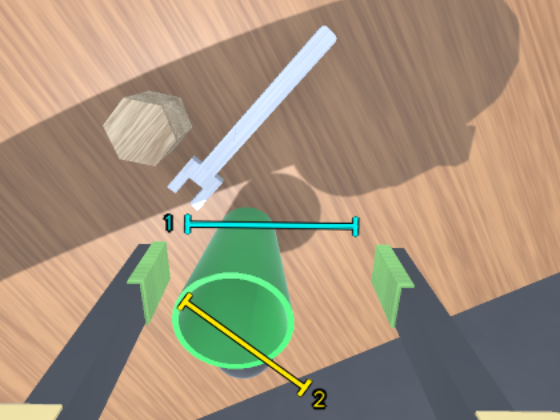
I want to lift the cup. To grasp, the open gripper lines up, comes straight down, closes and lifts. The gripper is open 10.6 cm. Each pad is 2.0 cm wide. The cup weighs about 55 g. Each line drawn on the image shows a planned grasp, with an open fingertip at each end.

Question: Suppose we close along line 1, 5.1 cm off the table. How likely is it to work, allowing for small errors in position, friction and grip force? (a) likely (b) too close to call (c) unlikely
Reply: c
